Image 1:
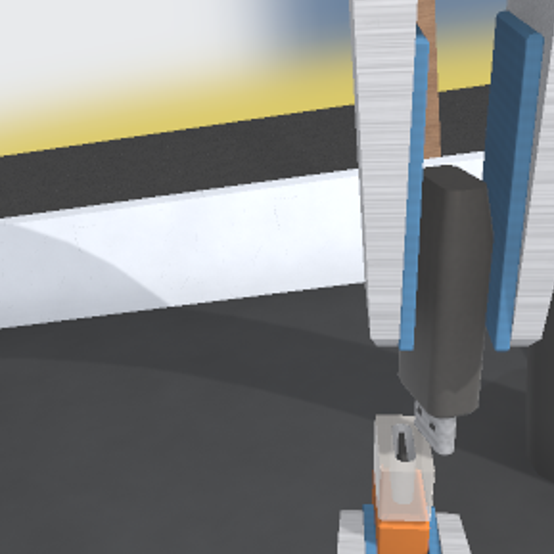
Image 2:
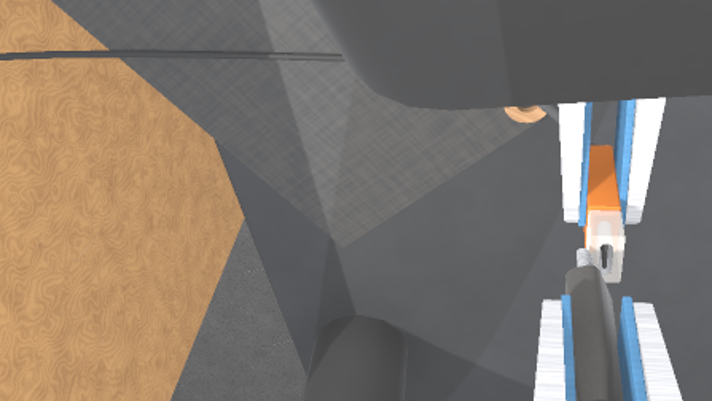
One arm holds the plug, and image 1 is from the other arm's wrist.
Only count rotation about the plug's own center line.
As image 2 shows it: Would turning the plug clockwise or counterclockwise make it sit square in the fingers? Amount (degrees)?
20 degrees clockwise
